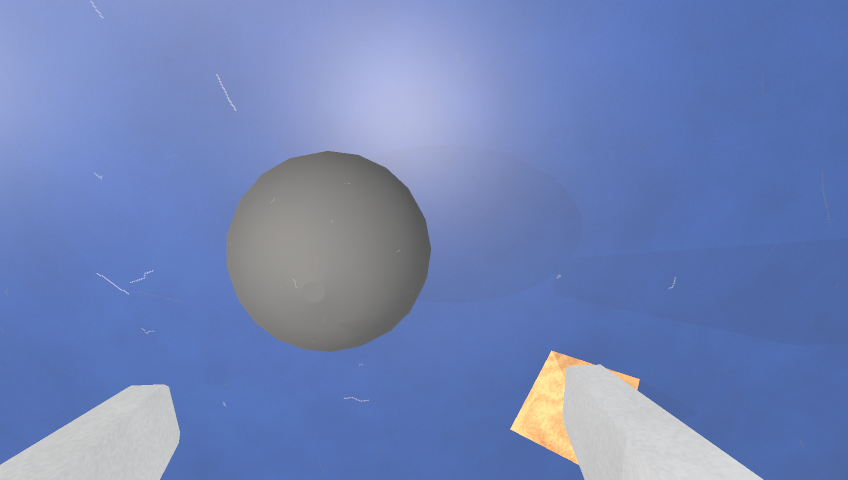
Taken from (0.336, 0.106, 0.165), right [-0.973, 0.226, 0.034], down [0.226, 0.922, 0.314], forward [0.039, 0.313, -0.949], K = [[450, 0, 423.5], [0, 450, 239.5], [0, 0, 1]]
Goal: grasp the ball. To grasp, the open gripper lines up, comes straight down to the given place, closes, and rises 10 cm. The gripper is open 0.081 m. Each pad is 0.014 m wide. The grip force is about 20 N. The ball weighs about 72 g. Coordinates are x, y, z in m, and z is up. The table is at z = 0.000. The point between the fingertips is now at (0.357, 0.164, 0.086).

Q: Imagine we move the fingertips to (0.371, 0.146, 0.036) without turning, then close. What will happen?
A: It's held firmly, and lifts cleanly.
